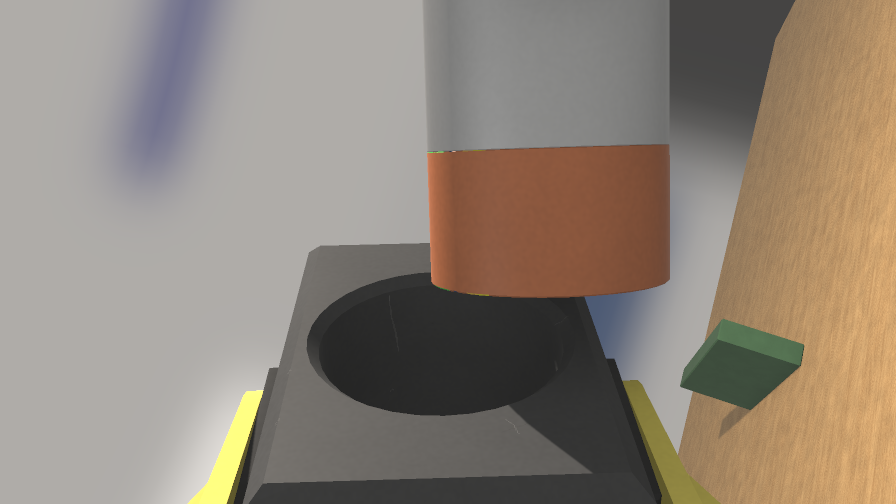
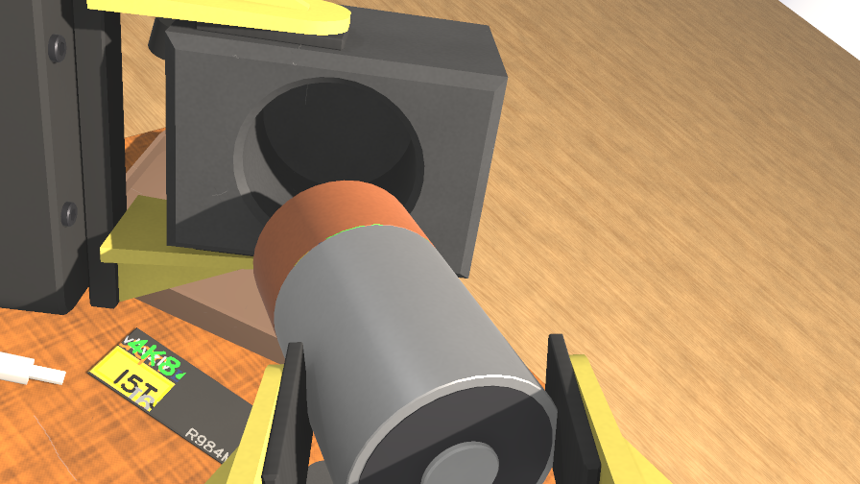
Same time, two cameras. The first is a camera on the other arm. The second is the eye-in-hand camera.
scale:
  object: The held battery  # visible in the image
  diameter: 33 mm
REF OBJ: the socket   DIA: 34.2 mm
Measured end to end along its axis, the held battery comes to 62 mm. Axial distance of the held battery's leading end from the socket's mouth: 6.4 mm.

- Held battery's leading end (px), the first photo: [548, 280]
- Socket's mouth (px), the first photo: [440, 333]
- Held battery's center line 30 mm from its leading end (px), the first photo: [544, 62]
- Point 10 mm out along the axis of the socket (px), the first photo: [439, 270]
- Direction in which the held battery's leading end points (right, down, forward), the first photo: [0.03, 0.99, 0.11]
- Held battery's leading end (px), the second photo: [335, 255]
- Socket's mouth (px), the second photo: [329, 169]
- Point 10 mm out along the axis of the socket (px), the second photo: [325, 191]
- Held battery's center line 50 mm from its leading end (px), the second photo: [429, 420]
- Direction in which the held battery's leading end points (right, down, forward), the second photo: [-0.37, -0.48, 0.79]
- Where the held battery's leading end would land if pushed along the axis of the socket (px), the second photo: [338, 239]
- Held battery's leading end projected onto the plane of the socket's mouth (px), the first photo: [547, 319]
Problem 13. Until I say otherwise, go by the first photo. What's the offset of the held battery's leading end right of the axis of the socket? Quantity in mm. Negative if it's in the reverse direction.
+15
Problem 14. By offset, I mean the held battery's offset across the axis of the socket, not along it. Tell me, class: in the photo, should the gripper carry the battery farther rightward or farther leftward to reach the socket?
It should carry it farther leftward.
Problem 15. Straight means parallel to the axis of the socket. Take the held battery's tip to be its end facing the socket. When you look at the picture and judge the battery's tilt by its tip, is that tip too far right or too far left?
The tip is too far right.
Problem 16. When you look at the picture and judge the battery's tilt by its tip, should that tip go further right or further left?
The tip should go further left.
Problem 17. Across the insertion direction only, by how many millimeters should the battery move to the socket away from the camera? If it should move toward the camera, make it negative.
-4 mm
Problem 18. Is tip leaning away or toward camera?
toward
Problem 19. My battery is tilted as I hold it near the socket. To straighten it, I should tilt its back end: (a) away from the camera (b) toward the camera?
b
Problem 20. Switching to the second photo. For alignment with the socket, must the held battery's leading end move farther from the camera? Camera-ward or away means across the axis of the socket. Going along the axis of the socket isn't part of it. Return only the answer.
No
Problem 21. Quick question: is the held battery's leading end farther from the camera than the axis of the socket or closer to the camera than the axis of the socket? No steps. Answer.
Farther
